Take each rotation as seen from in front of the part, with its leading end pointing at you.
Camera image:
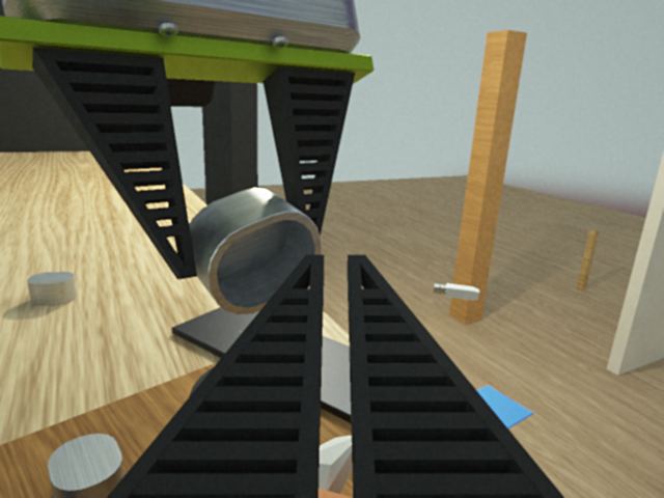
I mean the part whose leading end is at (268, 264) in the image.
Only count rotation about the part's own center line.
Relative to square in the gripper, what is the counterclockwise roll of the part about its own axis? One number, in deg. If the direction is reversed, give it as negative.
17
